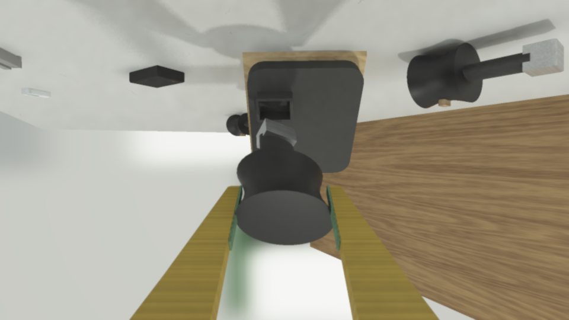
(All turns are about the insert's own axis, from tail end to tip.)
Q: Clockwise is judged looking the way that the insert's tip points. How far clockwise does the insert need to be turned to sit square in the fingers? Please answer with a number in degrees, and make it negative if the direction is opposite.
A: -27
